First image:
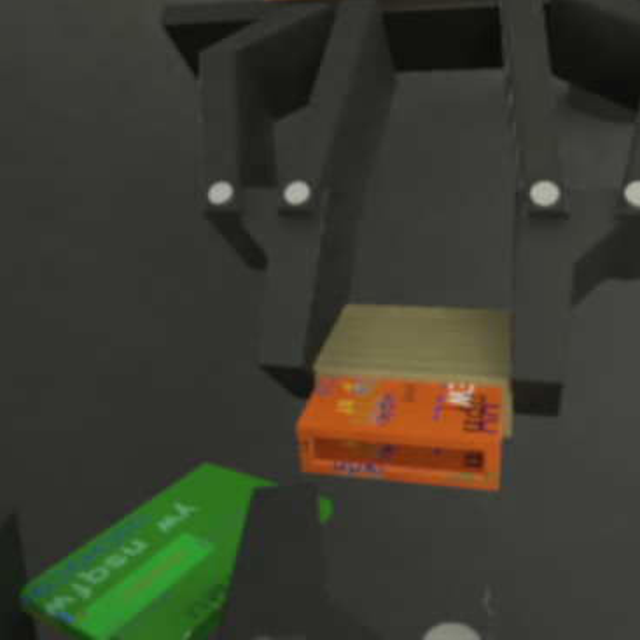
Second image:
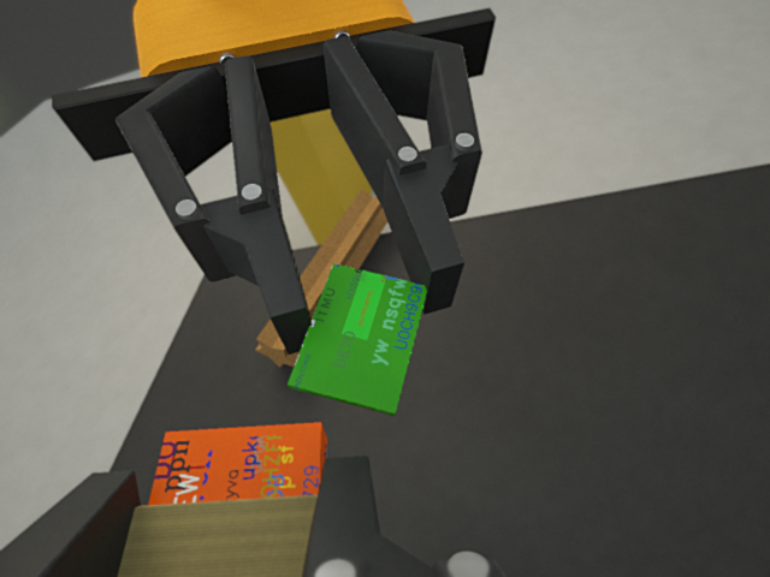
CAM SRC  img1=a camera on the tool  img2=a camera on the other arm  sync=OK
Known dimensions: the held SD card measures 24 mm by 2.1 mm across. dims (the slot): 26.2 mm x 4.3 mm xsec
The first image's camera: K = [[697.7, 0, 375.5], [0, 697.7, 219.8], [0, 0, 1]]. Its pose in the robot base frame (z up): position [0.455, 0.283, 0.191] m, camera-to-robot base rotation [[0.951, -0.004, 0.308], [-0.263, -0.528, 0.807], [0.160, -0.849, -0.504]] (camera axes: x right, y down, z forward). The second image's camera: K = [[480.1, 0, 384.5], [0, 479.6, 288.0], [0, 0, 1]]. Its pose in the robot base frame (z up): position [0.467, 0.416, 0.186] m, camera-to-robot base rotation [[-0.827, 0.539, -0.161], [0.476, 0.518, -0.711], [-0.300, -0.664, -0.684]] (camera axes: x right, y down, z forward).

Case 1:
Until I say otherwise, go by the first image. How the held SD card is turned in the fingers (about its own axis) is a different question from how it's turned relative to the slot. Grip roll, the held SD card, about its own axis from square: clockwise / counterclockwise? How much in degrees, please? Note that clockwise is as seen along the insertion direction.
0 degrees
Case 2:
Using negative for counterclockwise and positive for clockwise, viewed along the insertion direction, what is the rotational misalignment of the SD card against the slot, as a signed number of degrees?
-4°
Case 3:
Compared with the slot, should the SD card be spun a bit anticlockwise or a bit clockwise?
clockwise
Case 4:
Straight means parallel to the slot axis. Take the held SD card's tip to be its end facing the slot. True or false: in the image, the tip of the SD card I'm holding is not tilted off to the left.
True
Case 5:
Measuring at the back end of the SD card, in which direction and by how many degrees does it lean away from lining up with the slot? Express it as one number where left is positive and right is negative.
+20°
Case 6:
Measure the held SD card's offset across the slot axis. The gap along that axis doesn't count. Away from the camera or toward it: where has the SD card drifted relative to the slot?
Away from it
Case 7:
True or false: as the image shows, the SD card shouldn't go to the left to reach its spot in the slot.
True
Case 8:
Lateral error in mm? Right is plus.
-16.5 mm
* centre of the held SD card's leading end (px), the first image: (265, 486)
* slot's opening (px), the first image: (395, 457)
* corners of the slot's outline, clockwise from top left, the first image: (311, 439), (482, 453), (482, 477), (314, 461)
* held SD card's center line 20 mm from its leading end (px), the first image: (162, 569)
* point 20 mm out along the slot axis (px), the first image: (365, 565)
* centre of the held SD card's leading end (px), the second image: (340, 400)
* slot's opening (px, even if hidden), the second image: (249, 435)
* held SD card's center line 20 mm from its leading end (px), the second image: (366, 319)
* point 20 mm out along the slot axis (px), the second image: (260, 350)
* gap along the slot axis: 7.0 mm
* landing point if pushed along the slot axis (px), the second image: (340, 432)
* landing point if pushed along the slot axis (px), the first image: (281, 454)
